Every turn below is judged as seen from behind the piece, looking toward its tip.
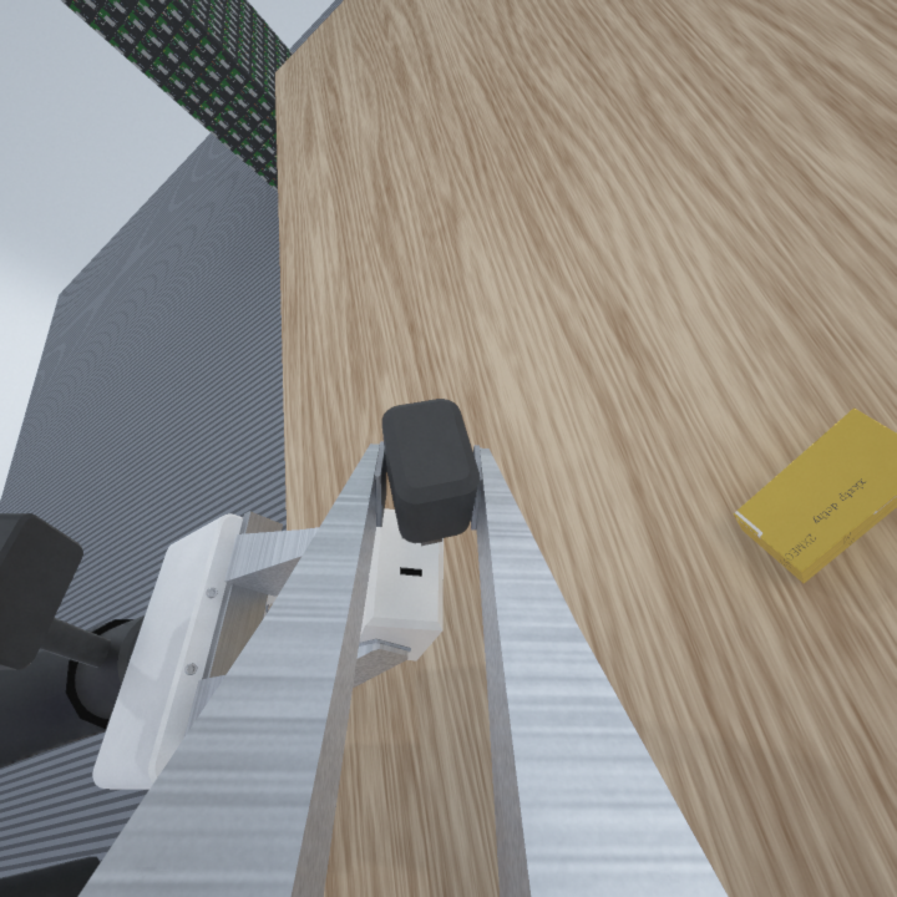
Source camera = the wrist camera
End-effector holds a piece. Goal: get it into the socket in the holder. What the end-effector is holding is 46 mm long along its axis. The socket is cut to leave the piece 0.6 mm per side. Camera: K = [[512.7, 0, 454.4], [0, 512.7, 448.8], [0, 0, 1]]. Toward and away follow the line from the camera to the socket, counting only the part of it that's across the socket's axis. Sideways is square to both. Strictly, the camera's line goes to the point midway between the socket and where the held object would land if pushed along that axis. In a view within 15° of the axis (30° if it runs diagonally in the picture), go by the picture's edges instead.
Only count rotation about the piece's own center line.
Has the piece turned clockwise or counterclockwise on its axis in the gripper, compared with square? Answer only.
counterclockwise

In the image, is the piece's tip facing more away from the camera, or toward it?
away

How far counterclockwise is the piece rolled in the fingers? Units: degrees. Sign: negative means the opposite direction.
14
